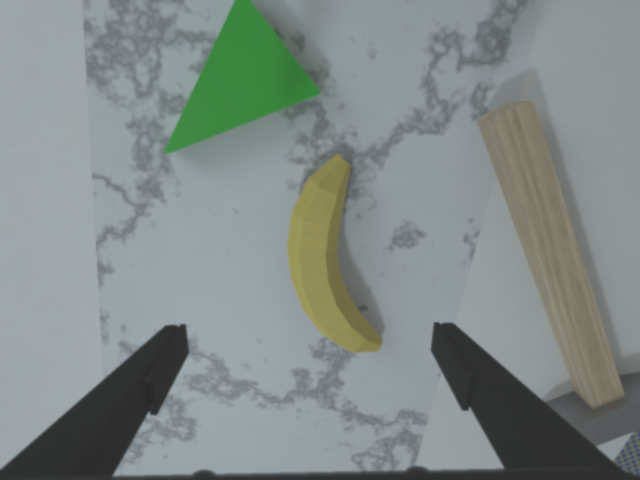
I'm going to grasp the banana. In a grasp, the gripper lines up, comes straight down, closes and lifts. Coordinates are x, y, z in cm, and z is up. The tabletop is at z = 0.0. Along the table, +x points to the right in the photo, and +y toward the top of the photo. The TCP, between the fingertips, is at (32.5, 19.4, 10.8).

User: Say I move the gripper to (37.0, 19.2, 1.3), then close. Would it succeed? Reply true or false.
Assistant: false

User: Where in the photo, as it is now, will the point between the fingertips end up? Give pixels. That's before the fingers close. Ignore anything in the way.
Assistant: (386, 249)

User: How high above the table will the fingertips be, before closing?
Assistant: 1.3 cm
